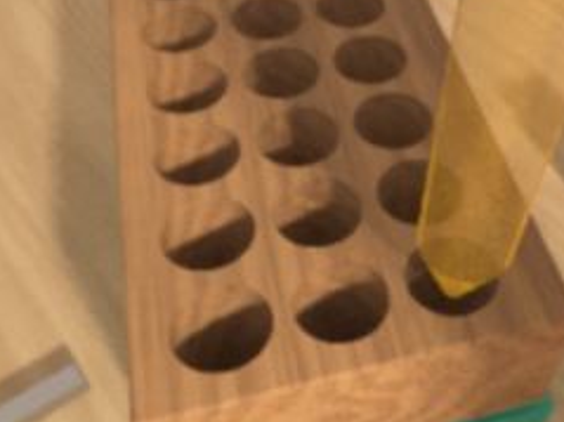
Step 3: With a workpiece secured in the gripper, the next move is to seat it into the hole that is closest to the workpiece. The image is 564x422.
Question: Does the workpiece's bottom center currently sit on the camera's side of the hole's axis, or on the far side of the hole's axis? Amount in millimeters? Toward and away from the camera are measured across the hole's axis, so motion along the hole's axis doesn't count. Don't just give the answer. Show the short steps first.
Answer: Bottom at x=453, y=287, hole at x=451, y=275
Gap along the axis ≈ 0.3 mm
Pushed straight in, it lands at x=453, y=288
Its miss has a component of 12.4 px towards the camera
Scale that way ≈ 3.56 px/mm
Offset = 12.4 / 3.56 = 3.5 mm
Answer: 3.5 mm to the camera's side
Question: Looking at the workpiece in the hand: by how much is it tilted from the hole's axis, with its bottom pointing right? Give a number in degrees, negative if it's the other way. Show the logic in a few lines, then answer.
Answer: Bottom at x=453, y=287
50 mm back along its center line: x=494, y=138
If it were straight, that would be at x=477, y=137
The difference has a component of 17.2 px right
At about 5.7 px/mm, that's 17.2 / 5.7 = 3.0 mm
Its back end leans asin(3.0 / 50) = 3° that way, so its bottom points left
Answer: -3
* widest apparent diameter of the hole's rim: 95 px
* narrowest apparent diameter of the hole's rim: 79 px
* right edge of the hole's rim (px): x=498, y=282
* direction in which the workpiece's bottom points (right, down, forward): [-0.12, 0.58, 0.81]
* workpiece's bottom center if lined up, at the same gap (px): x=451, y=274
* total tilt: 3°
